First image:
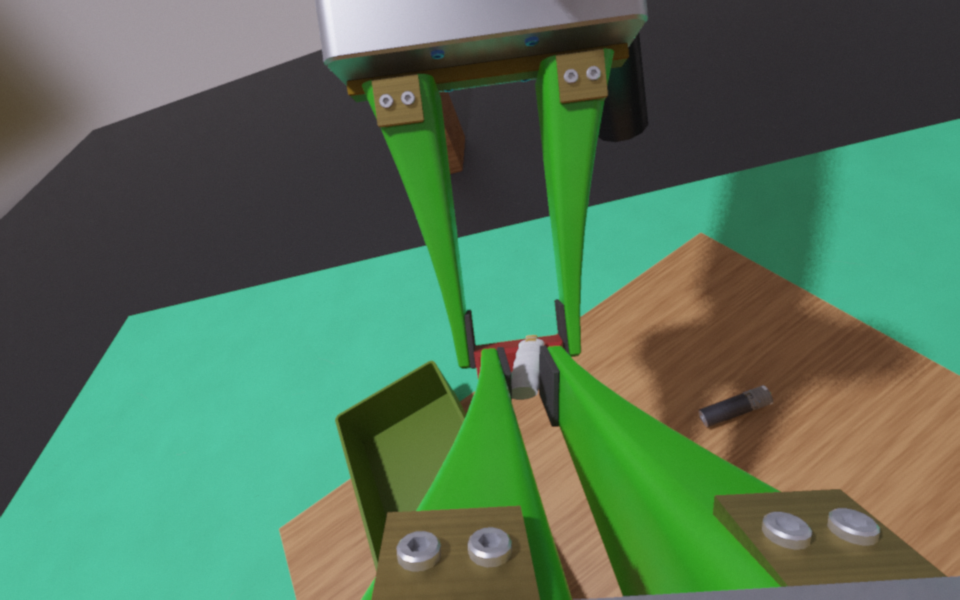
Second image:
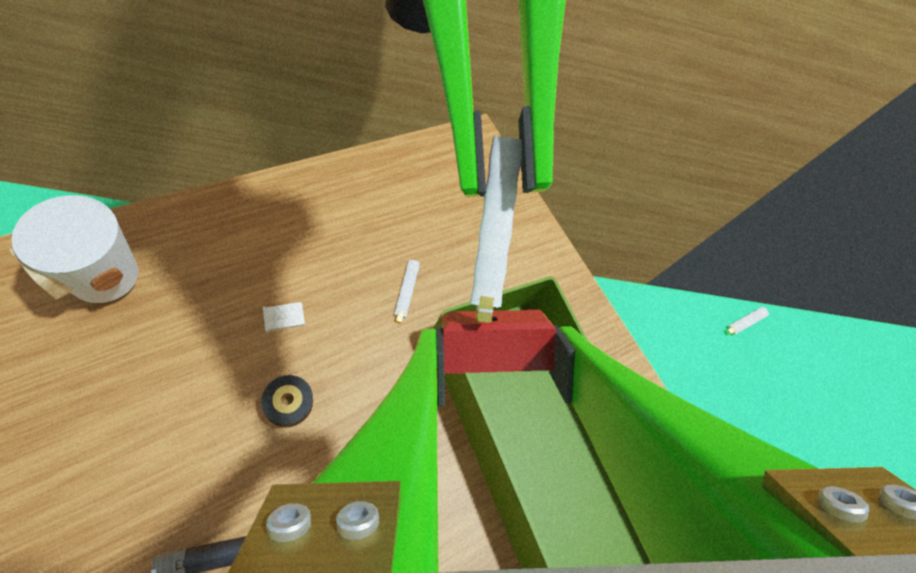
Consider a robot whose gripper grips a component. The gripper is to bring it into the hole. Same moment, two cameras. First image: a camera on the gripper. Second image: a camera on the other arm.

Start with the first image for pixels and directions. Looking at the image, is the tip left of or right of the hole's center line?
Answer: right

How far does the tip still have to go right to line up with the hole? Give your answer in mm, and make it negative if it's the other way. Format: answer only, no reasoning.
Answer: -1.8

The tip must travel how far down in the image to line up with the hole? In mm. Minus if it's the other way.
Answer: 9.8

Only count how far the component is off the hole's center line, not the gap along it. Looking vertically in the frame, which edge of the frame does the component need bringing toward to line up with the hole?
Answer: The bottom edge

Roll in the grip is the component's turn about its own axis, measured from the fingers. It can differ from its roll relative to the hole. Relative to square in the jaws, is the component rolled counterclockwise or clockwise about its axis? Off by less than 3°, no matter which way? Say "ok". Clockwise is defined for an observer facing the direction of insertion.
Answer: counterclockwise

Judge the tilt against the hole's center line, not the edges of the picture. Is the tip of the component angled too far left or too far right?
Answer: Too far right

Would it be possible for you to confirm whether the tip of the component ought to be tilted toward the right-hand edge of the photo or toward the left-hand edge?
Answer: It ought to be tilted toward the left-hand edge.

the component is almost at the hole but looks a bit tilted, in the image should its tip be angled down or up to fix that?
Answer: its tip should be angled down.

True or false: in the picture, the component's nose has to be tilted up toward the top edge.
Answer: False
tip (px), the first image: [532, 340]
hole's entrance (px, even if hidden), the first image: [527, 363]
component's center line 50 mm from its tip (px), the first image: [523, 387]
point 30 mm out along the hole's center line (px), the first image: [532, 385]
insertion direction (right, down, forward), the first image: [0.03, -0.12, 0.99]
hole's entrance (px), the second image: [489, 318]
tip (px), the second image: [483, 320]
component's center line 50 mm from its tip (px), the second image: [506, 155]
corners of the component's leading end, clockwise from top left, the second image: [474, 317], [489, 319], [491, 322], [476, 321]
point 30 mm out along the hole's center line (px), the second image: [490, 228]
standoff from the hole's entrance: 2.6 mm
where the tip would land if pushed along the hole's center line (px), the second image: [483, 328]
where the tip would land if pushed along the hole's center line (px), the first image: [531, 339]

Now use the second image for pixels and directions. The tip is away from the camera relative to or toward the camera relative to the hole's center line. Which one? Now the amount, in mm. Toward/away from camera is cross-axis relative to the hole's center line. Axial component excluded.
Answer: toward, 9.8 mm

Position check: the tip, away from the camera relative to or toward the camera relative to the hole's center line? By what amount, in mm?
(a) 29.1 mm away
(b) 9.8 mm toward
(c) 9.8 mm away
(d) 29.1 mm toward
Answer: b
